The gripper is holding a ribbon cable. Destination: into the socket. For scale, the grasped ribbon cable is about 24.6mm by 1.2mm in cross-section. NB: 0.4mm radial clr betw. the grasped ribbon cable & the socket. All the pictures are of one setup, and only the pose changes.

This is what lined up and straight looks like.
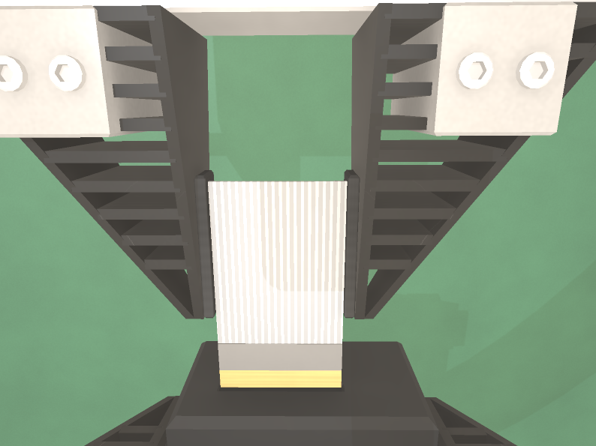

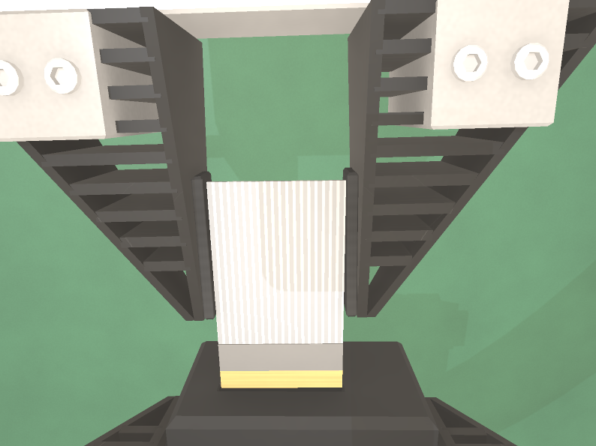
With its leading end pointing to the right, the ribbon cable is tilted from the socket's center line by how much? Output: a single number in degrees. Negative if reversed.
0.5

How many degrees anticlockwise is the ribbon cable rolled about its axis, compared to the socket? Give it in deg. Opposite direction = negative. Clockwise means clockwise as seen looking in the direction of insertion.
0.0

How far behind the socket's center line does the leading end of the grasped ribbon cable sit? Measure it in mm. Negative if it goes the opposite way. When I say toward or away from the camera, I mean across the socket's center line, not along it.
0

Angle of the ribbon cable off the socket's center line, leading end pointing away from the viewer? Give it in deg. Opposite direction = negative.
0.0

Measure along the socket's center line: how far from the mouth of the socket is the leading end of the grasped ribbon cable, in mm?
1 mm
